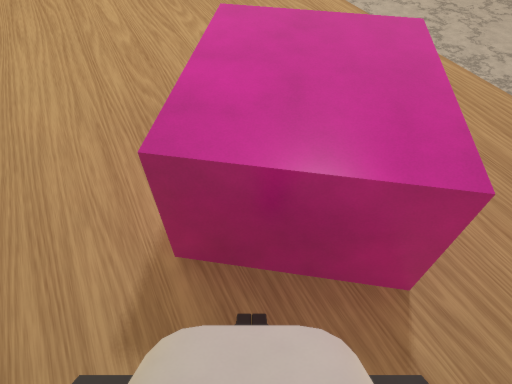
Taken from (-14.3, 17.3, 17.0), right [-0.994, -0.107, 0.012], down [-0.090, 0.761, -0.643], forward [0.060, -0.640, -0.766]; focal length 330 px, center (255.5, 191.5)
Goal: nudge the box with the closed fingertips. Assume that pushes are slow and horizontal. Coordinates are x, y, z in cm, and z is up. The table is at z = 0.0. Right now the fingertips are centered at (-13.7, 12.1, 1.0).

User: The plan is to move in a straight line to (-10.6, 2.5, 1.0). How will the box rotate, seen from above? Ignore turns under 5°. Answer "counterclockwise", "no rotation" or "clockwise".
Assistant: clockwise

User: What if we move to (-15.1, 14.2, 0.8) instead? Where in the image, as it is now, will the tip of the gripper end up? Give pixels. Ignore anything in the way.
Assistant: (277, 379)

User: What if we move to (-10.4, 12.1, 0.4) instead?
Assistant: (184, 320)

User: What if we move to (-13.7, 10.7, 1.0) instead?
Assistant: (254, 297)

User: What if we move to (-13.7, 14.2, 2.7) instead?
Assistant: (245, 364)
